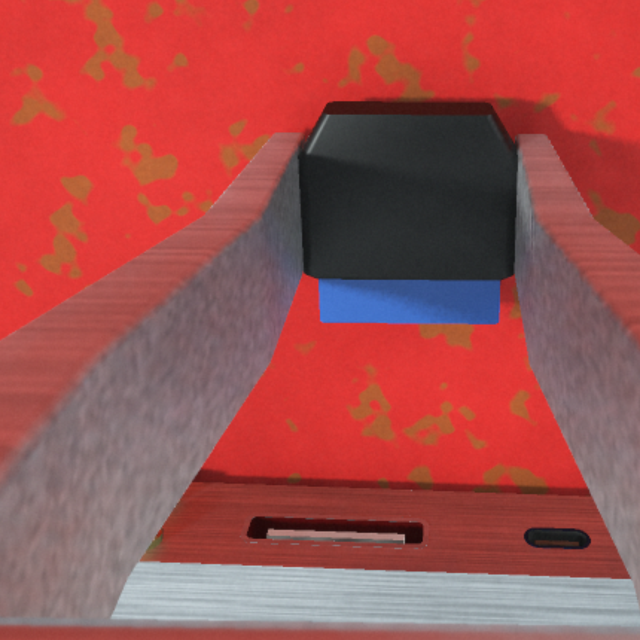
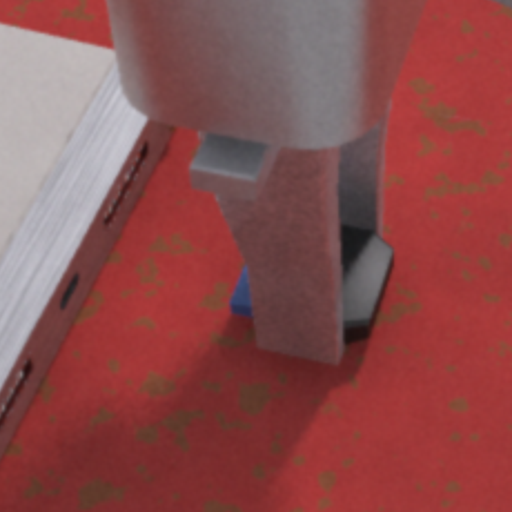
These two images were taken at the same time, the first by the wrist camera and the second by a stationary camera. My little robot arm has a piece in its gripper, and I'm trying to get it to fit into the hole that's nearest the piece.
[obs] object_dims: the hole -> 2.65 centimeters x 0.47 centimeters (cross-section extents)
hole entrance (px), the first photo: (335, 530)
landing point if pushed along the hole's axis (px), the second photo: (112, 230)
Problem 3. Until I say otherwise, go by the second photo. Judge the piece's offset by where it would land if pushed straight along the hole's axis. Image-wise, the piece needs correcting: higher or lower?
Higher
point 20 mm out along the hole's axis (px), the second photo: (206, 204)
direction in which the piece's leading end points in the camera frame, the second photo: [-0.96, -0.20, 0.20]
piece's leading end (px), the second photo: (247, 265)
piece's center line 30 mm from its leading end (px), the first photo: (408, 121)
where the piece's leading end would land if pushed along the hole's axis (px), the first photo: (405, 509)
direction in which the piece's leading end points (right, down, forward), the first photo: [0.00, 0.95, 0.31]
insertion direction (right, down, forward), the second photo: [-0.95, -0.24, 0.19]
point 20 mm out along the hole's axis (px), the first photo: (335, 415)
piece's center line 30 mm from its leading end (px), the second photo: (374, 291)
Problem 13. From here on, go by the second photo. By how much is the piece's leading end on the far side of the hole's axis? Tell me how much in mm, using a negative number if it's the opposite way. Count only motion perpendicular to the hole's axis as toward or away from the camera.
-2.3
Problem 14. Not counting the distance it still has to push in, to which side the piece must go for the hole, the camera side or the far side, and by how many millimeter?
To the far side, 2.3 mm.
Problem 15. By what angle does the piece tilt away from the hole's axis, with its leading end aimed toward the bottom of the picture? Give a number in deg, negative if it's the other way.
+3
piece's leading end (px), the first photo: (410, 316)
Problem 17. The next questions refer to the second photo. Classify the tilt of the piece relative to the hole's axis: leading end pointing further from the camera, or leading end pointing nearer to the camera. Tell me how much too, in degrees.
further, 1°
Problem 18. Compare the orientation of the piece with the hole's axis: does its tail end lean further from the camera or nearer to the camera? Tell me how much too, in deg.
nearer, 1°
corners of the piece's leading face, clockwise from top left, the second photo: (263, 217), (264, 229), (230, 314), (228, 302)
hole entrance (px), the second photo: (126, 184)
